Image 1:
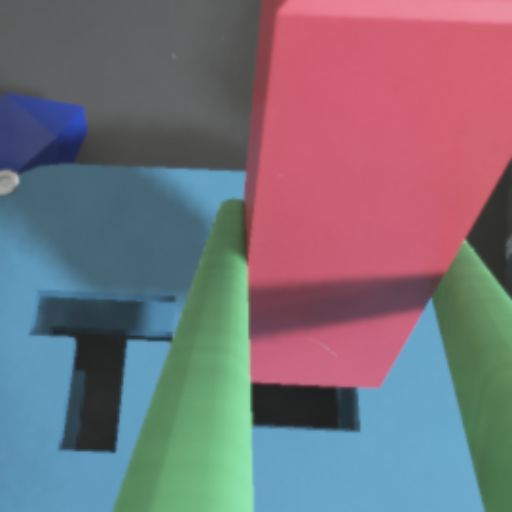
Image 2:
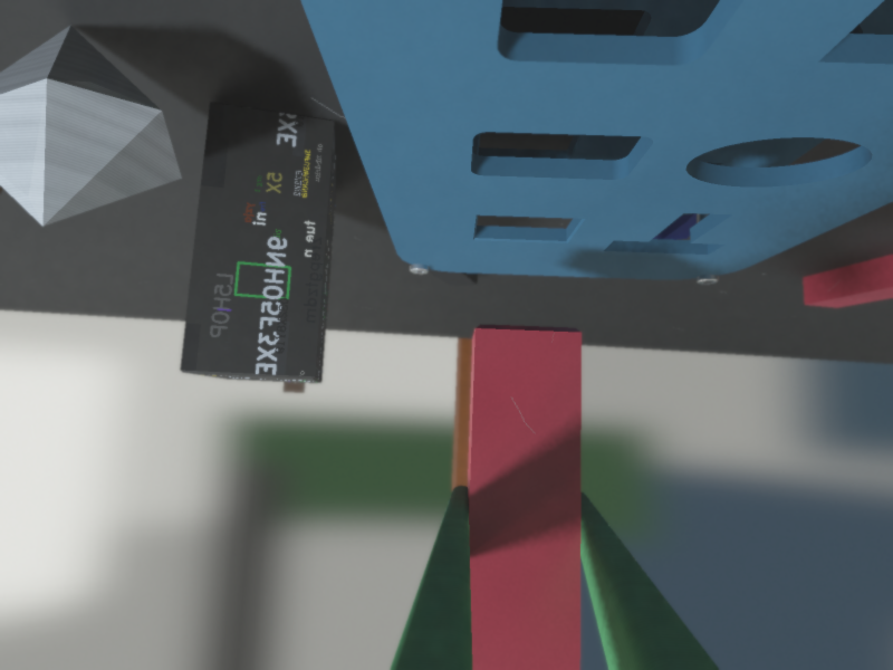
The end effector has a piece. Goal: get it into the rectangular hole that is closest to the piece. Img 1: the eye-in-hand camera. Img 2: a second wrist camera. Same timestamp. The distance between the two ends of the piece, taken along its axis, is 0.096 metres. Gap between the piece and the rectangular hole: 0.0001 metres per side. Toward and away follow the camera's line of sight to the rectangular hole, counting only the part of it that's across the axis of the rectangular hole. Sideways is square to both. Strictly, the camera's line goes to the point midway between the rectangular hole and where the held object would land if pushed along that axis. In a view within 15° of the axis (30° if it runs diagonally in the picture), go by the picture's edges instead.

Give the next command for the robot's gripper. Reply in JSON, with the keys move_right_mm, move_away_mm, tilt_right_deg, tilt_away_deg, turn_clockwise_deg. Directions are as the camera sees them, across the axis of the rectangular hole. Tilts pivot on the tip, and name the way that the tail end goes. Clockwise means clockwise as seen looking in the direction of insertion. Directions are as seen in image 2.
{"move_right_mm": -0.1, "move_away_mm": -0.1, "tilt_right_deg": 0, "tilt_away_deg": 0, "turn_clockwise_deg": 0}
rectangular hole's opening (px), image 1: [292, 376]
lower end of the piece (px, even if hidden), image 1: [304, 333]
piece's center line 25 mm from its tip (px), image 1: [321, 274]
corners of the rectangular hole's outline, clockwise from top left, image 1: [230, 327], [351, 333], [357, 429], [228, 423]
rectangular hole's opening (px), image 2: [525, 230]
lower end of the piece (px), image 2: [523, 330]
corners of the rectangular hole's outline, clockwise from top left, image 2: [478, 215], [582, 219], [566, 242], [475, 239]
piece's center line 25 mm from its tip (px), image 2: [521, 441]
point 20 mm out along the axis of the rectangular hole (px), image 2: [523, 314]
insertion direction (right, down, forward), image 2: [0.04, -0.99, 0.13]
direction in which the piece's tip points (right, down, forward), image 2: [0.04, -0.99, 0.13]
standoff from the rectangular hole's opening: 23.8 mm
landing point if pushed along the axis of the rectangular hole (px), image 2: [525, 230]
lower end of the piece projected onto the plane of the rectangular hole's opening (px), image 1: [291, 376]
